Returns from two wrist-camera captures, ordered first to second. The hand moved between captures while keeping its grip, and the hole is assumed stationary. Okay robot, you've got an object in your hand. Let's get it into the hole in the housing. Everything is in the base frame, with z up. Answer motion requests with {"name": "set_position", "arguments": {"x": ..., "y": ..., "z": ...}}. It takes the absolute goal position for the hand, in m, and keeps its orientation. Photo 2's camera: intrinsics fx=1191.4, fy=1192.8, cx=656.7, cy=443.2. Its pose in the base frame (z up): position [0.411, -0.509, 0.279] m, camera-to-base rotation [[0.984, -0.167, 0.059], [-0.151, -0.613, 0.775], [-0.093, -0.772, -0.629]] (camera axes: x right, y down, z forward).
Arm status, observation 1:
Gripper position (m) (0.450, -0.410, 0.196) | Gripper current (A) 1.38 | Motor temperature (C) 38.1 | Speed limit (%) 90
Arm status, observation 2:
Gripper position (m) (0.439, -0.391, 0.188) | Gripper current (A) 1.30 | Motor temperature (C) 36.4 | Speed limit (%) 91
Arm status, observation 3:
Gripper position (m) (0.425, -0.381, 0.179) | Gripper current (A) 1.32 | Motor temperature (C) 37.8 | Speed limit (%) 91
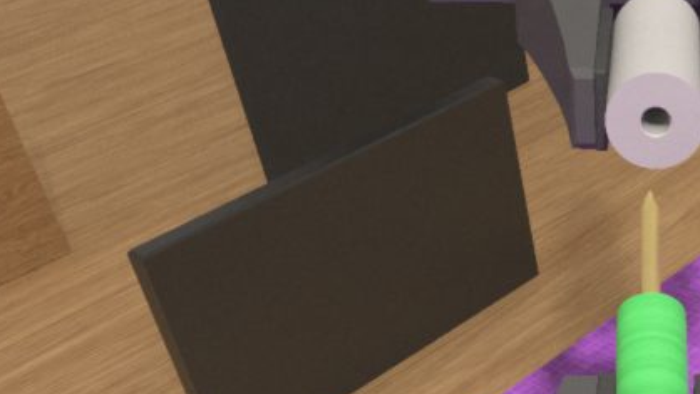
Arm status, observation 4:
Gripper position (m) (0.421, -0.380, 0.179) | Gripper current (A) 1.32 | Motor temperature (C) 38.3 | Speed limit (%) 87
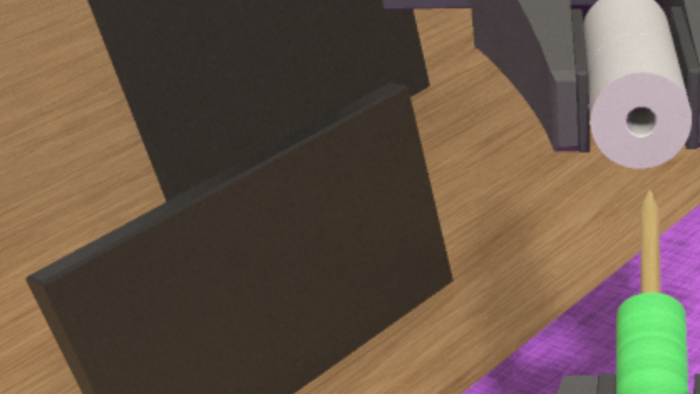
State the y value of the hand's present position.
-0.380 m
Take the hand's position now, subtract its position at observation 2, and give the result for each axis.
(-0.018, 0.011, -0.009)
